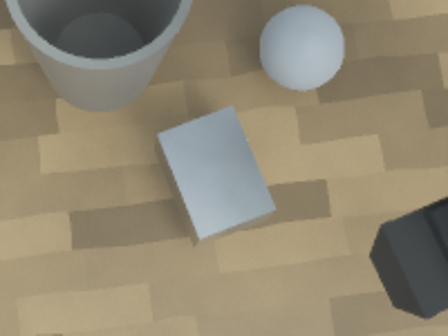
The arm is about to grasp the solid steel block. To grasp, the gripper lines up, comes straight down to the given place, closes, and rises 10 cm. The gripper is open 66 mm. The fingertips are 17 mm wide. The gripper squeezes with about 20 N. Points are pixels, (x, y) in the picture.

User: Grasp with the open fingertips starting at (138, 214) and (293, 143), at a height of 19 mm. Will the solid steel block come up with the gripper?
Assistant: Yes
